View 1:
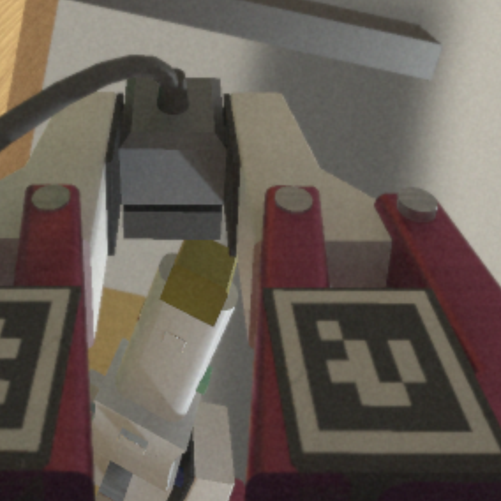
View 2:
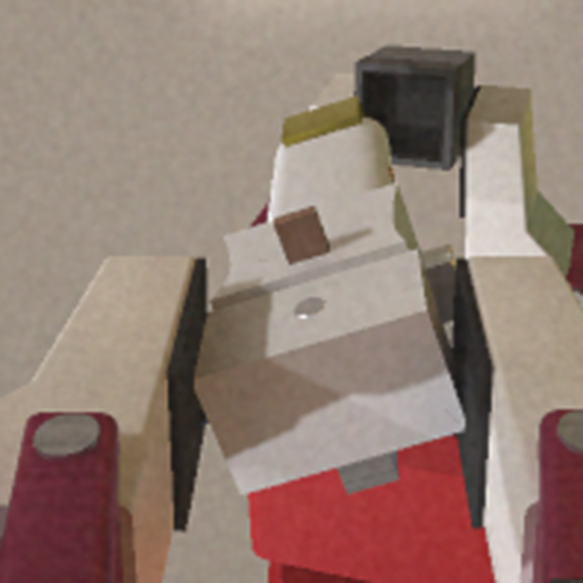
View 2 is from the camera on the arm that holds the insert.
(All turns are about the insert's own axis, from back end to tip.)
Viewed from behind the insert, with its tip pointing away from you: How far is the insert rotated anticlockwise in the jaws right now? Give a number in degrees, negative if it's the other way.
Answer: 19

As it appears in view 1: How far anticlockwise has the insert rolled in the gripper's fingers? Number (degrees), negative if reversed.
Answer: -19

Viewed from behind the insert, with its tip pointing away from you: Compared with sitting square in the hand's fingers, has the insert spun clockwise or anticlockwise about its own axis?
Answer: Anticlockwise
